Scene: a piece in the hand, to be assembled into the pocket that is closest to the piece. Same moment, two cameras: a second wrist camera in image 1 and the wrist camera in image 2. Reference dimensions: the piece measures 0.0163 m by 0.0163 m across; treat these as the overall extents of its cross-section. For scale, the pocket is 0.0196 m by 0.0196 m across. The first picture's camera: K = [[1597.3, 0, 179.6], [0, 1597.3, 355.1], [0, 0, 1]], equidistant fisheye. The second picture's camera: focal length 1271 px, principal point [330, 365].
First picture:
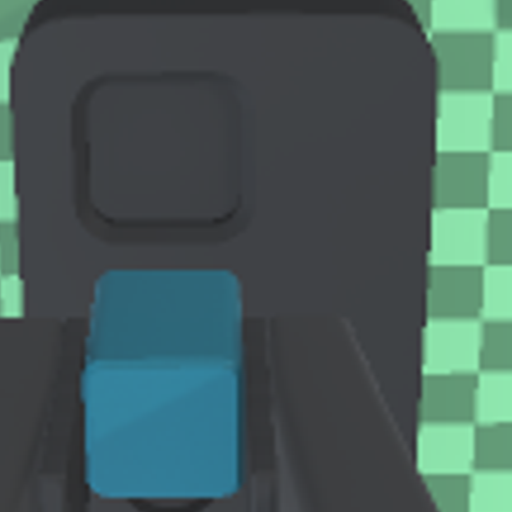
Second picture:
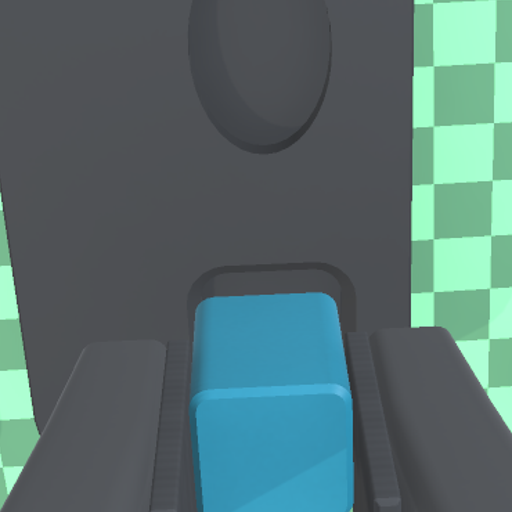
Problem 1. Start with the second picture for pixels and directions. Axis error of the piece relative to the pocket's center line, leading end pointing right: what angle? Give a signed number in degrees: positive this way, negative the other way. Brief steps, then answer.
Leading end at [268, 355]
20 mm back along its center line: [272, 444]
If it were straight, that would be at [272, 444]
The difference has a component of 0.0 px right
At about 9.7 px/mm, that's 0.0 / 9.7 = 0.0 mm
Its back end leans asin(0.0 / 20) = 0° that way
Answer: 0
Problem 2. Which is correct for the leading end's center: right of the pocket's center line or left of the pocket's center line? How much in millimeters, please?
Left, 0.8 mm
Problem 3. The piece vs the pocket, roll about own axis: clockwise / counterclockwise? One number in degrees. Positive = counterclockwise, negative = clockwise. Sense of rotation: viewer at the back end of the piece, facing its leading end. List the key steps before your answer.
Across its leading end, its midline runs from [204, 358] to [331, 352]
Matched to the pocket, that would run from [204, 358] to [331, 352]
So it's rolled about 0°
Answer: 0
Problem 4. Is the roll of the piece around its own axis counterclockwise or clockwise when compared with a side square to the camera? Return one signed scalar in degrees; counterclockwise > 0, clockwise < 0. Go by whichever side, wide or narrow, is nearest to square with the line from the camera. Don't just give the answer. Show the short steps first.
Across its leading end, its midline runs from [204, 358] to [331, 352]
Square to the camera, that would run from [204, 358] to [331, 352]
So it's rolled about 0°
Answer: 0
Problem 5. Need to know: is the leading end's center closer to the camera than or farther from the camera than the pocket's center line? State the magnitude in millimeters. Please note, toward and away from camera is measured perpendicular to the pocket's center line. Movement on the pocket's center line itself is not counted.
Closer, 11.3 mm
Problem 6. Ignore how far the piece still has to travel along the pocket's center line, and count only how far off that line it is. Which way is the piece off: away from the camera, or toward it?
toward
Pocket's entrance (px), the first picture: [164, 159]
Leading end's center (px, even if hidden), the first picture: [168, 332]
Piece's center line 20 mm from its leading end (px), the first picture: [165, 418]
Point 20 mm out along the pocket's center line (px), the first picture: [160, 219]
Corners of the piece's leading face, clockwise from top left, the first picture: [101, 273], [233, 272], [233, 388], [106, 389]
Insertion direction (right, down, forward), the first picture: [0.01, -0.46, 0.89]
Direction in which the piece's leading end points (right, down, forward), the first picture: [0.01, -0.46, 0.89]
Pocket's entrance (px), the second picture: [273, 340]
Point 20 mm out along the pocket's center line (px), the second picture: [277, 412]
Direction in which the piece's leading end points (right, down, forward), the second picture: [-0.07, -0.47, 0.88]
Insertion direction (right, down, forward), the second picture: [-0.07, -0.47, 0.88]
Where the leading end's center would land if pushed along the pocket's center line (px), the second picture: [264, 266]
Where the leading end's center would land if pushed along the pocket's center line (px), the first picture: [172, 241]
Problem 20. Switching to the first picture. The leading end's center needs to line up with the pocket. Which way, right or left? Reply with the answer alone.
Left
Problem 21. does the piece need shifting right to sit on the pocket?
no
